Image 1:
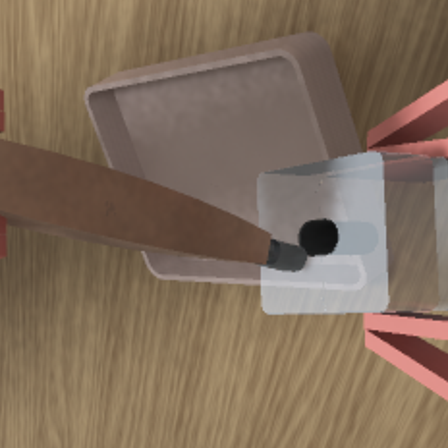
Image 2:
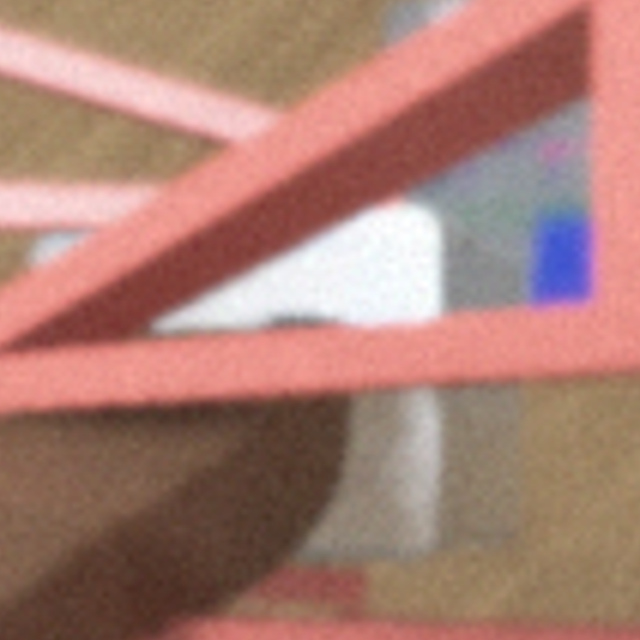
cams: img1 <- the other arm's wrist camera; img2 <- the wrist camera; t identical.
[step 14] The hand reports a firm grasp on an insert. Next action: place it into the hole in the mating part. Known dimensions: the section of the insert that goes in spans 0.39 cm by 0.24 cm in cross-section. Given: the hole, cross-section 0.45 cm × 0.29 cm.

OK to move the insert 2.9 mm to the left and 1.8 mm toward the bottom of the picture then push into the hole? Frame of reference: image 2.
No. Tilt the insert's rear end 11 degrees toward the top of the picture, pivoting on its tip. Twist it 6 degrees anticlockwise, as seen from its rear end. Then make that move, and guide it straight in.

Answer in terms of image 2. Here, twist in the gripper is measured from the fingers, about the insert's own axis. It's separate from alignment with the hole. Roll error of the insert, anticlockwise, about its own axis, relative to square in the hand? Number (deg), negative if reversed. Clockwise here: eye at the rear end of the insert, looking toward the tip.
-6
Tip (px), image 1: [291, 258]
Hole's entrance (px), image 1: [318, 237]
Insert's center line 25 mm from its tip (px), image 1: [58, 198]
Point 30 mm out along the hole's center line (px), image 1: [19, 230]
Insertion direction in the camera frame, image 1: [0.88, 0.01, 0.47]
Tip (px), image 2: [307, 344]
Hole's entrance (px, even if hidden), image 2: [229, 391]
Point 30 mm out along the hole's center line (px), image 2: [20, 366]
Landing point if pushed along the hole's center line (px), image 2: [309, 344]
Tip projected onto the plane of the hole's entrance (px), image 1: [294, 258]

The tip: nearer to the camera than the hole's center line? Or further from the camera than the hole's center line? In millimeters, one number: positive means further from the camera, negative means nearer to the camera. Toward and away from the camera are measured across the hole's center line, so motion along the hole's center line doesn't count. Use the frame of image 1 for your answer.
2.8

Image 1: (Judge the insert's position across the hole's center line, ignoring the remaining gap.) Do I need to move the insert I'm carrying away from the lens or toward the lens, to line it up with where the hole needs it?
I need to move it toward the lens.
